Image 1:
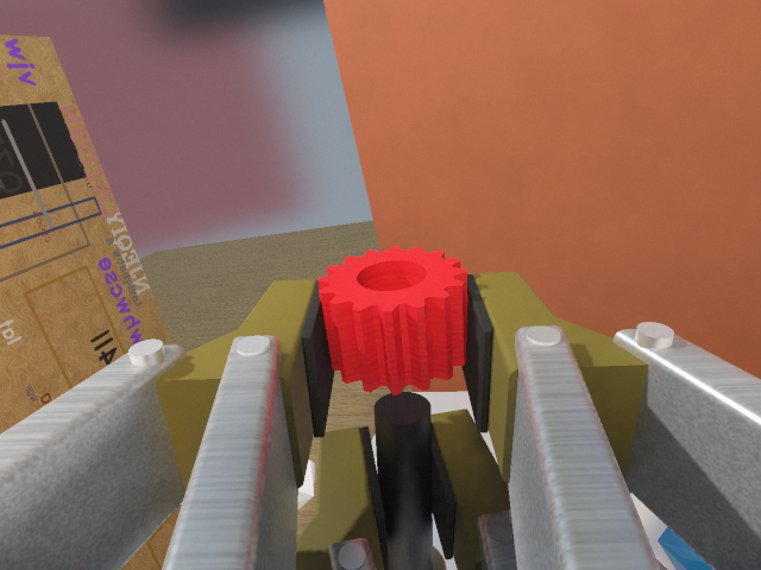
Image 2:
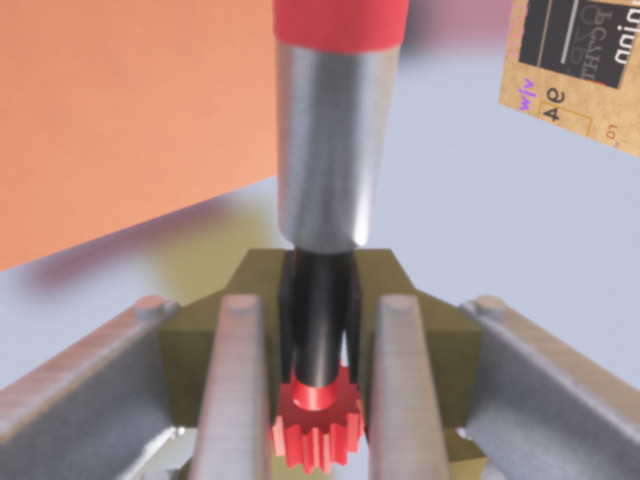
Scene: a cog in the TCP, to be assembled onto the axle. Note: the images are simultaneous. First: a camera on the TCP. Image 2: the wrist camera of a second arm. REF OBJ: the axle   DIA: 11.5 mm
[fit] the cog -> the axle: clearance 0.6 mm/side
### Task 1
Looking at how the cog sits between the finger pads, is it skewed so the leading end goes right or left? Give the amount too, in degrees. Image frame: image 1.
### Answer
right, 3°
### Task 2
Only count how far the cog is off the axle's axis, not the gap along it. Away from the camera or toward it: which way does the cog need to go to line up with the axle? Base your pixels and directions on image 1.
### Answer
toward
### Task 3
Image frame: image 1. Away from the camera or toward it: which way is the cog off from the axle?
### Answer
away
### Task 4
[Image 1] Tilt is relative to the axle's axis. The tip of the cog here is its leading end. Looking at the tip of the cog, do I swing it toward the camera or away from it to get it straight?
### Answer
Toward
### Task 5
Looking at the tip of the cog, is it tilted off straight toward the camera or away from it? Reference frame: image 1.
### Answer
Away
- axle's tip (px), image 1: [402, 407]
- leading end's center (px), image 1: [398, 350]
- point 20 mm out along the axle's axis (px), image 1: [399, 315]
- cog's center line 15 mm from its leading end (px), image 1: [392, 281]
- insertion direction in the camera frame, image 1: [0.04, 0.94, 0.35]
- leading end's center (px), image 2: [314, 389]
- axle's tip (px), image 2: [316, 367]
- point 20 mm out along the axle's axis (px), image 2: [313, 412]
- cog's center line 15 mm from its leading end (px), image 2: [316, 424]
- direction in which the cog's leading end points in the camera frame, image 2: [-0.02, -0.85, -0.52]
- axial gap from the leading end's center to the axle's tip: 11.8 mm
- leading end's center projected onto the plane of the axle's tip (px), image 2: [316, 361]
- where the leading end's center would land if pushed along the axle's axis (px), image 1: [400, 402]
